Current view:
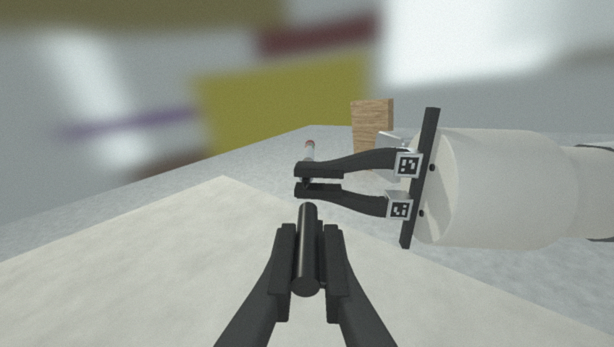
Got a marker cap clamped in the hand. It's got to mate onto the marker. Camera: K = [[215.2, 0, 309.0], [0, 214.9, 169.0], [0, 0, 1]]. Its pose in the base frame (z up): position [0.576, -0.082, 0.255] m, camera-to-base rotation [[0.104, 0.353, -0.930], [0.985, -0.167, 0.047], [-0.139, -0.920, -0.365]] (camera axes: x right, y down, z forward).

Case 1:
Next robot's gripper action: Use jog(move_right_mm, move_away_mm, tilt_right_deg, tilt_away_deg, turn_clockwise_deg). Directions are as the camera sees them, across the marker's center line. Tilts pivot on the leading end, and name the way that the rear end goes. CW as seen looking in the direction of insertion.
jog(-3.1, 0.5, -1, -3, 0)
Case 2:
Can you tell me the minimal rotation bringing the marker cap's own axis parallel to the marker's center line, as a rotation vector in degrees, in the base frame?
[0, -3, 0]
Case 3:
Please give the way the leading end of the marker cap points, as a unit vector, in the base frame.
[-0.99, 0.12, 0.02]
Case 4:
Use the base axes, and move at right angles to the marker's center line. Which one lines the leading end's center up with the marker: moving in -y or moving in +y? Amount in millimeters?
-y, 3.1 mm
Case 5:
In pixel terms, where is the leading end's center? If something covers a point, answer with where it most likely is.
[308, 209]
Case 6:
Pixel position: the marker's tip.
[305, 188]
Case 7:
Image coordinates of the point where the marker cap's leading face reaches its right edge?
[317, 210]
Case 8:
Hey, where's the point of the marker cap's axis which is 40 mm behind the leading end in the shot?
[305, 268]
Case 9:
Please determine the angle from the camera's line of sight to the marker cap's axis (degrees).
34 degrees
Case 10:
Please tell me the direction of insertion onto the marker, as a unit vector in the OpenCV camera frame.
[0.03, -0.35, 0.94]
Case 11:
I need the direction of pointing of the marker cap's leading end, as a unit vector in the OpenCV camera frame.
[0.02, -0.39, 0.92]
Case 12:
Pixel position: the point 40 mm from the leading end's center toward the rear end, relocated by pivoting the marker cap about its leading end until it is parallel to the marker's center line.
[304, 265]
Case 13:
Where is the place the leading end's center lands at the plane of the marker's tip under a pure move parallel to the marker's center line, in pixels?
[309, 188]
